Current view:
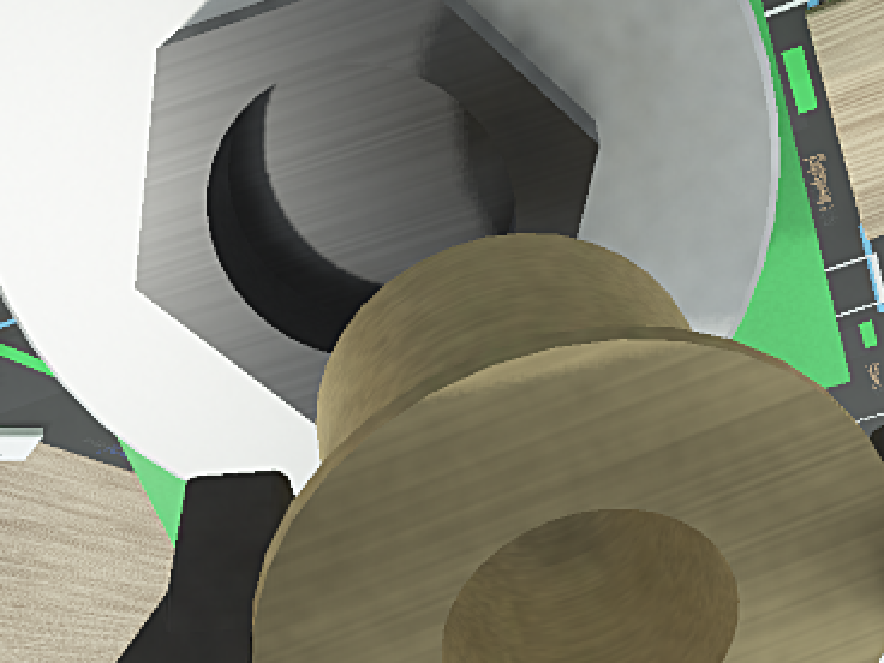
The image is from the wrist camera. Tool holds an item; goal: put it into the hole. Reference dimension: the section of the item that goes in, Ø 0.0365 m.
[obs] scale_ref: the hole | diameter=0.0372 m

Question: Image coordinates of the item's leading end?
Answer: [513, 413]

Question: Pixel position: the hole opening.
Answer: [362, 218]

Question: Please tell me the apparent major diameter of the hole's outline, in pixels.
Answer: 313 px

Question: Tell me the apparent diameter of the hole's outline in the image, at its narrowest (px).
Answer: 289 px

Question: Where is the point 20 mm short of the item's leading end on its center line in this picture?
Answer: [558, 539]

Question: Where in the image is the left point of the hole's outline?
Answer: [207, 190]

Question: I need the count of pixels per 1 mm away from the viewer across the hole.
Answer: 7.9

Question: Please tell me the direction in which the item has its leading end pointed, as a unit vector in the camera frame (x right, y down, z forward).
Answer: [-0.21, -0.51, 0.83]

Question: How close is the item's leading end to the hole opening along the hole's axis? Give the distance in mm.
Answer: 44 mm

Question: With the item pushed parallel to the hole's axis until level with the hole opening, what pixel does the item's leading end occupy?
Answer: [516, 250]

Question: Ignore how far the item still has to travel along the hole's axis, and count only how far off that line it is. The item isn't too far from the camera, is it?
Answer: Yes, it is.

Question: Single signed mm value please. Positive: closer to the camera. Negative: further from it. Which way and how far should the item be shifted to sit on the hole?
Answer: 1

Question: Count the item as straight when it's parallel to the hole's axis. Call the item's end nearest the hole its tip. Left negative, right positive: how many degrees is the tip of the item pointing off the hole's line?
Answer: -12°

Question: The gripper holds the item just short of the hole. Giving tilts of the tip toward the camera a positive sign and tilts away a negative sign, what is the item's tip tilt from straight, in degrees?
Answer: +2°

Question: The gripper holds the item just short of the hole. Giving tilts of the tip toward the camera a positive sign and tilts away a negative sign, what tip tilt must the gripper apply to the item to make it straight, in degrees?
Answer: -2°

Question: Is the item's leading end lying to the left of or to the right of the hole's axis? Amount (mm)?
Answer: Right, 19 mm
